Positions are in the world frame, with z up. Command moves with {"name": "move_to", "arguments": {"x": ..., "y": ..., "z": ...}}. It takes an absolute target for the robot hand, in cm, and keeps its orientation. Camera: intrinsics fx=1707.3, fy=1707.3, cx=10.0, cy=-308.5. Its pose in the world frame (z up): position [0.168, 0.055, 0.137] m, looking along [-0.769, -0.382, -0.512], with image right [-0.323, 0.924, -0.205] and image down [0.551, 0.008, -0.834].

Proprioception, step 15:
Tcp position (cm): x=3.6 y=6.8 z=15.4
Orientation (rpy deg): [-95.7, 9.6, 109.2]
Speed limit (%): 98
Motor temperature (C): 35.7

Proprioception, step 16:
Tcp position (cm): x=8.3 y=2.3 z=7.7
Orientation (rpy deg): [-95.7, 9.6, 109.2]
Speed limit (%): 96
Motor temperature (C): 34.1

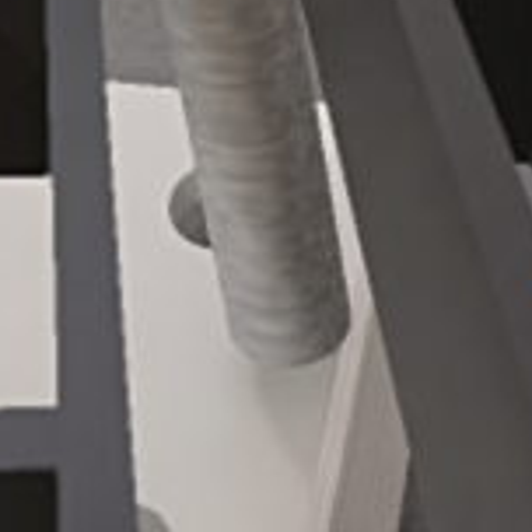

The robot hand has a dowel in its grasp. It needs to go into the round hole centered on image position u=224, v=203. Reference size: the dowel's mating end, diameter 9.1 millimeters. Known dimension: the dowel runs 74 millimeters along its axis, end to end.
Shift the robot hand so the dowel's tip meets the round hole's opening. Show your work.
Now at x=8.3 y=2.3 z=7.7
Move by x=-1.2 y=-0.8 z=-0.3
x: 8.3 - 1.2 = 7.1
y: 2.3 - 0.8 = 1.5
z: 7.7 - 0.3 = 7.4
=> {"name": "move_to", "arguments": {"x": 7.1, "y": 1.5, "z": 7.4}}
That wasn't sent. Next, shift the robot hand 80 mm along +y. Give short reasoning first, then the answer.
Now at x=8.3 y=2.3 z=7.7
Move by x=0.0 y=8.0 z=0.0
x: 8.3 + 0.0 = 8.3
y: 2.3 + 8.0 = 10.3
z: 7.7 + 0.0 = 7.7
=> {"name": "move_to", "arguments": {"x": 8.3, "y": 10.3, "z": 7.7}}
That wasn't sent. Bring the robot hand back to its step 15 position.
{"name": "move_to", "arguments": {"x": 3.6, "y": 6.8, "z": 15.4}}
